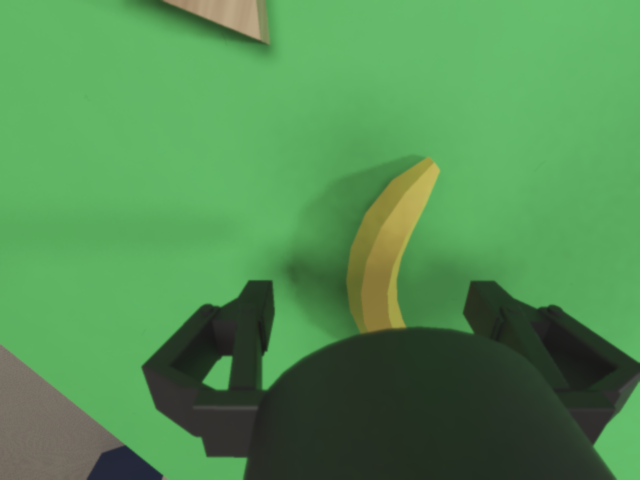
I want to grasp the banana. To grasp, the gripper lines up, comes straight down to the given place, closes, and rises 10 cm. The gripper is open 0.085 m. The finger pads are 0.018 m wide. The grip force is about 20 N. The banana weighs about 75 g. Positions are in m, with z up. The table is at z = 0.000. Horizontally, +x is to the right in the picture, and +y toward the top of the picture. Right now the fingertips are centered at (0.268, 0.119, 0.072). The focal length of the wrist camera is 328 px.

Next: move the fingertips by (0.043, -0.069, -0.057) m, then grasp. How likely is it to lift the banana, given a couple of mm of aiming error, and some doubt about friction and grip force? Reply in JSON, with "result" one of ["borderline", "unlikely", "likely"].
{"result": "unlikely"}

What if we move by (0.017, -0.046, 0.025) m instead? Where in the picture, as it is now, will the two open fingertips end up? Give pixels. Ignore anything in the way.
(312, 416) and (507, 417)

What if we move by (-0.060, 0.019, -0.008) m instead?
(136, 248) and (330, 249)

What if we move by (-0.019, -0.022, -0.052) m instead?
(257, 274) and (395, 274)

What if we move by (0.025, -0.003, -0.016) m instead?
(330, 282) and (504, 282)
